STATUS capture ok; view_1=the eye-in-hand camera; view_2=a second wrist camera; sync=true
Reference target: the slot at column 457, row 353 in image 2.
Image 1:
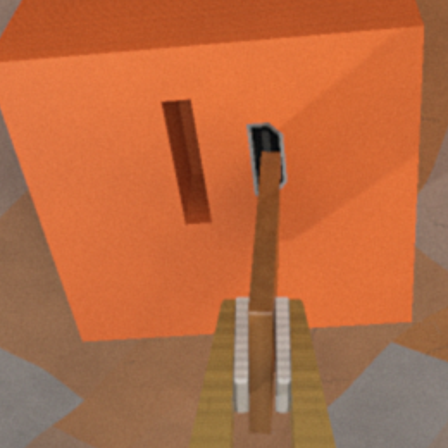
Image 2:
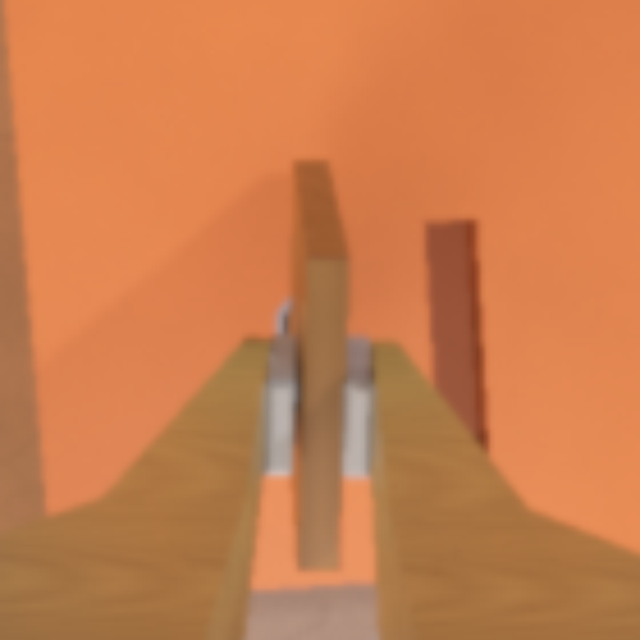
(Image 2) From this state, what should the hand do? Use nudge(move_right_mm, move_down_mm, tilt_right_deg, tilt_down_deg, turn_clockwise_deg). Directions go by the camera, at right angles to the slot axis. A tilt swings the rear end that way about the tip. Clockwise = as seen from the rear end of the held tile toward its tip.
nudge(15.4, 7.9, -2, -2, -5)
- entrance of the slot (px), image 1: [188, 165]
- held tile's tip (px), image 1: [270, 210]
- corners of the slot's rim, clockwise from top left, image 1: [160, 101], [191, 99], [212, 222], [185, 224]
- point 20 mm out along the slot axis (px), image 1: [178, 231]
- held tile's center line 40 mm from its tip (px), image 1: [261, 359]
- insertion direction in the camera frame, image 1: [0.01, -0.67, 0.75]
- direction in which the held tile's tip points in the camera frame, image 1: [0.04, -0.63, 0.77]
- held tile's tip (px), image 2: [307, 286]
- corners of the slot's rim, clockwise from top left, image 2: [423, 222], [476, 218], [490, 481], [439, 485]
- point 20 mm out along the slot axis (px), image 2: [472, 401]
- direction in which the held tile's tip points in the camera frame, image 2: [-0.08, -0.17, 0.98]
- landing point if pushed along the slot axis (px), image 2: [307, 278]
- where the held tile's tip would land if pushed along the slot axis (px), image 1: [270, 197]
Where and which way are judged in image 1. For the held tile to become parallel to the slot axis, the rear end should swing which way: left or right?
right
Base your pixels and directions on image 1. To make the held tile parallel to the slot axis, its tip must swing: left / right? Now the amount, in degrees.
left, 2°
